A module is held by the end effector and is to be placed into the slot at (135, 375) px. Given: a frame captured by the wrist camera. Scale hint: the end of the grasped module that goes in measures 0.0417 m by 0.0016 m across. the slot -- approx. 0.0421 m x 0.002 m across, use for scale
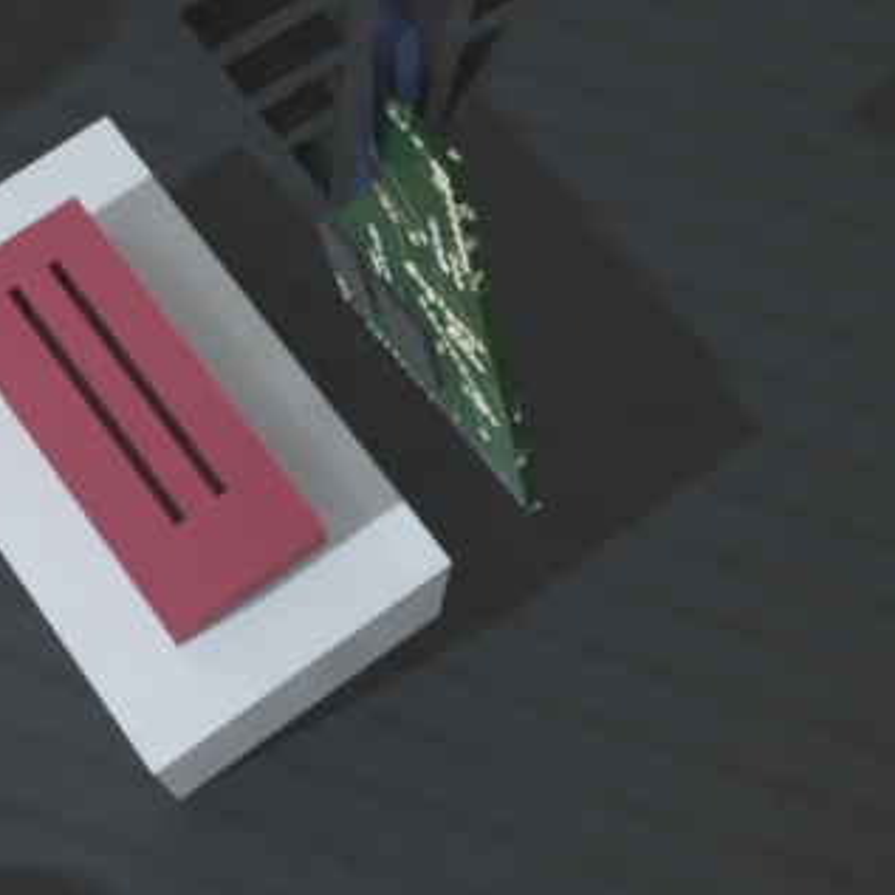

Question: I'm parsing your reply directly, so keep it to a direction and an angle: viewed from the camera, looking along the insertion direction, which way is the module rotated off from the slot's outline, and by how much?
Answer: clockwise 3°

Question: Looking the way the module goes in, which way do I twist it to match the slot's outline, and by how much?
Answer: Counterclockwise, 3°

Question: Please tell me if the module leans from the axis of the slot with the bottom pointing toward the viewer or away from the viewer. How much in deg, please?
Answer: 14 degrees toward

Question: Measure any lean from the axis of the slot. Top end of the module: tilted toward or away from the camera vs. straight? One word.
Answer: away

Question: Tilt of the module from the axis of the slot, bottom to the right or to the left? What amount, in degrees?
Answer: 10 degrees right

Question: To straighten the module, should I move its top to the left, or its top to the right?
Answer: Top to the right

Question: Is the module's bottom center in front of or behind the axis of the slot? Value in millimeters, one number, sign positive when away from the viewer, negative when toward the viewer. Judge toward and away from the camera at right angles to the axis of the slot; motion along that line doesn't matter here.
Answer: -14.6

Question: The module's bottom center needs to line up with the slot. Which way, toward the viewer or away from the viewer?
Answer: away
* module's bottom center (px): (436, 395)
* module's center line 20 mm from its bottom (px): (407, 300)
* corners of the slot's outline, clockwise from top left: (46, 265), (57, 258), (228, 489), (216, 498)
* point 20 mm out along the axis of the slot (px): (113, 316)
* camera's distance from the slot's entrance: 21.5 cm
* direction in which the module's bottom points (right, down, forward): [0.25, 0.48, 0.84]
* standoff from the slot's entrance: 17.0 mm
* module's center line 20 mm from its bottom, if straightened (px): (445, 332)
